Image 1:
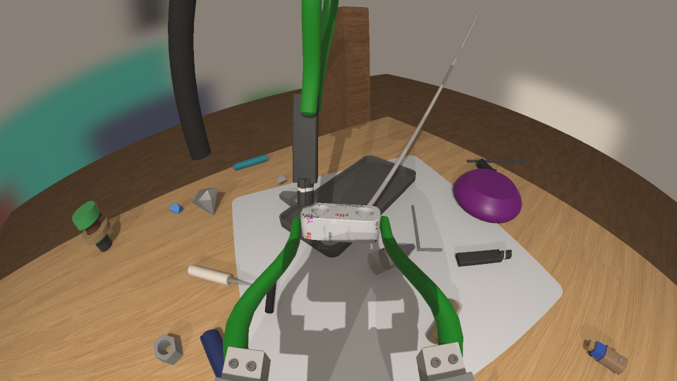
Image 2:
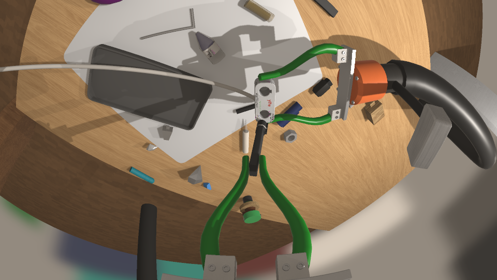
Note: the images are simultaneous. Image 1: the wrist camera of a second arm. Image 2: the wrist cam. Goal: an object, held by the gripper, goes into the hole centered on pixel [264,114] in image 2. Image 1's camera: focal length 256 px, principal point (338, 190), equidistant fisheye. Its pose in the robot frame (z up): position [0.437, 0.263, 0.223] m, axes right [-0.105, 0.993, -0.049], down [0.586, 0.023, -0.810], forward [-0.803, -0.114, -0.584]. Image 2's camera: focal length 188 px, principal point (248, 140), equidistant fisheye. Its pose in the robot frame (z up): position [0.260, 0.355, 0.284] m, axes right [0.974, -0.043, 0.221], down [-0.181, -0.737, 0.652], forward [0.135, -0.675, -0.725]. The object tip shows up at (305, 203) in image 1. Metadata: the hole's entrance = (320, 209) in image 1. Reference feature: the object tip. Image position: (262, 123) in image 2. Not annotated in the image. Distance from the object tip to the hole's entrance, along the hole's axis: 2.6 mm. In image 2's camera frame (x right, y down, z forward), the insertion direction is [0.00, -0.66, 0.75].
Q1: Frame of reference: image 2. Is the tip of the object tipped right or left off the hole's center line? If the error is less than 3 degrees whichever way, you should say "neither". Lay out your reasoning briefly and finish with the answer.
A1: Tip at (262, 123)
50 mm back along its center line: (256, 153)
If it were straight, that would be at (264, 154)
The difference has a component of 8.5 px left
At about 1.04 px/mm, that's 8.5 / 1.04 = 8.2 mm
Its rear end leans asin(8.2 / 50) = 9° that way, so its tip points right
=> Right
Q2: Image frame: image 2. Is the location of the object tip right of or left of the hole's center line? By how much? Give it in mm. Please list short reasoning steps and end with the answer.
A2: Tip at (262, 123), hole at (264, 114)
Gap along the axis ≈ 2.6 mm
Pushed straight in, it lands at (261, 122)
Its miss has a component of 3.0 px left
Scale that way ≈ 0.87 px/mm
Offset = 3.0 / 0.87 = 3.4 mm
=> 3.4 mm left
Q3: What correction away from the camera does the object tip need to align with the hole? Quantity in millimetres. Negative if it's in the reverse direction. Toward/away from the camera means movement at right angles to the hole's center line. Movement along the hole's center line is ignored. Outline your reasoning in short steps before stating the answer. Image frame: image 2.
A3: Image 2: tip at (262, 123), hole at (264, 114)
Image 1: tip at (305, 203), hole at (320, 209)
Let g be the gap along the axis, d the offset away from image 2's camera, and s the offset to the right in image 2
s ≈ -3.5 mm
In image 2 it looks 9.8 mm out along the axis: 0.55 g + 0.83 d + 0.01 s = 9.8
In image 1 it looks 4.4 mm out along the axis: 0.89 g + 0.05 d - 0.46 s = 4.4
Solving: g = 2.6 mm, d = 10.1 mm
=> -10.1
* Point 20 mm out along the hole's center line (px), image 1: (319, 180)
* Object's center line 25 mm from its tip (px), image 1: (305, 166)
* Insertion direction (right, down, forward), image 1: [0.00, 0.92, 0.39]
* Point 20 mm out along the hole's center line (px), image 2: (265, 125)
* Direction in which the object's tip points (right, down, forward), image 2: [0.17, -0.65, 0.74]
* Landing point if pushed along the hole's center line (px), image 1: (305, 206)
